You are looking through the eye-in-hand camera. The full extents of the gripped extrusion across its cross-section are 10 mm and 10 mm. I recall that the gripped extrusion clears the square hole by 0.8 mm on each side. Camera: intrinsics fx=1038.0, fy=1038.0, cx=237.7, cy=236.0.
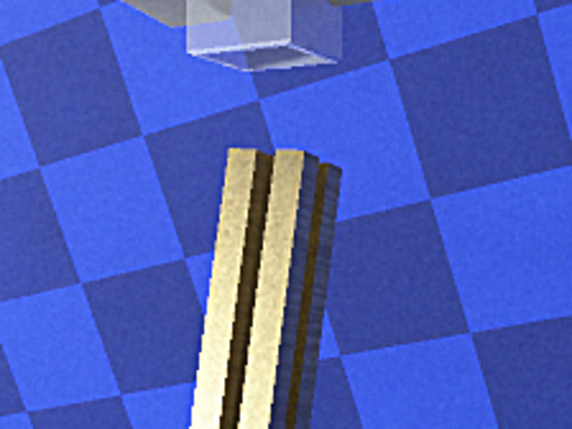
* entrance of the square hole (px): [265, 58]
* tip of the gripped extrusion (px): [286, 158]
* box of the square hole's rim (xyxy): [200, 45, 328, 70]
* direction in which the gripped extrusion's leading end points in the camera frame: [0.13, -0.99, 0.10]
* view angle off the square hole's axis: 79°
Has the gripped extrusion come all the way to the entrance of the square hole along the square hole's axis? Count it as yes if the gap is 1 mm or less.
no
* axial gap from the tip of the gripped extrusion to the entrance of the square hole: 1.25 cm
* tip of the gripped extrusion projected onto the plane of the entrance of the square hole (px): [286, 54]
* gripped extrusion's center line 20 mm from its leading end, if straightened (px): [286, 327]
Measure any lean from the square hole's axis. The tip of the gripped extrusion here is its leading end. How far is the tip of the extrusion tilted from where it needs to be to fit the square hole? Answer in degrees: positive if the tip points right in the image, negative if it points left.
+8°
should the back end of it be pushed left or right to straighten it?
right
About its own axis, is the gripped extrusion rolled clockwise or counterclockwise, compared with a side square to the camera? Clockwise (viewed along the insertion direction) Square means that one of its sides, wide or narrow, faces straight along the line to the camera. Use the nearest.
counterclockwise
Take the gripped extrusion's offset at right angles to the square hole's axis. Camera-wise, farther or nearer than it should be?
Nearer
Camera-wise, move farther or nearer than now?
Farther
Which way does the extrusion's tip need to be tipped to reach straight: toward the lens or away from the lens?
Toward the lens, by 5°.
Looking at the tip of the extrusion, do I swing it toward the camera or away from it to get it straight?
Toward
